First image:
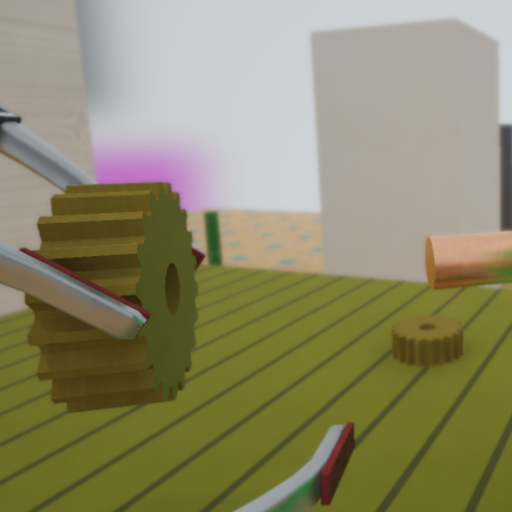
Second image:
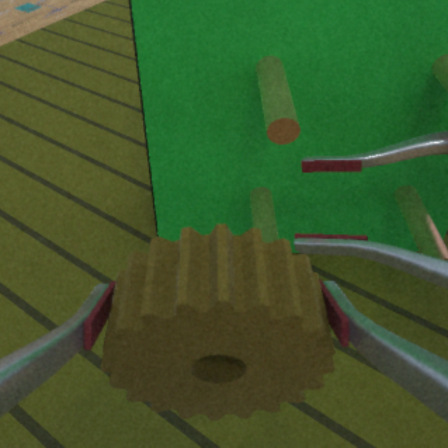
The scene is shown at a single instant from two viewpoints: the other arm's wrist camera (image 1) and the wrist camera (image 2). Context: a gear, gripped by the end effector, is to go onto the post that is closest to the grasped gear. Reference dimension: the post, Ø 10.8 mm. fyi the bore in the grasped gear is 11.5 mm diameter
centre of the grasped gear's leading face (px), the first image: (172, 288)
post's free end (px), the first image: (429, 263)
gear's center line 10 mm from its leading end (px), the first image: (122, 292)
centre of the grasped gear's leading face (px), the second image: (217, 293)
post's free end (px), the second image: (283, 131)
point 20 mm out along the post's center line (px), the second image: (292, 173)
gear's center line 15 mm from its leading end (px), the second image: (218, 357)
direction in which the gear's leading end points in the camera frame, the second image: [-0.01, -0.57, 0.82]
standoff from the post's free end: 53.5 mm
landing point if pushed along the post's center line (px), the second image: (215, 148)
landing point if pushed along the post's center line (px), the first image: (413, 270)
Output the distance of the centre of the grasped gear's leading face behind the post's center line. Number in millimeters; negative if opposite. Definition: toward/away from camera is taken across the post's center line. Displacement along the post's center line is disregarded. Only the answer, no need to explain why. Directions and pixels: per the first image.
+23.0
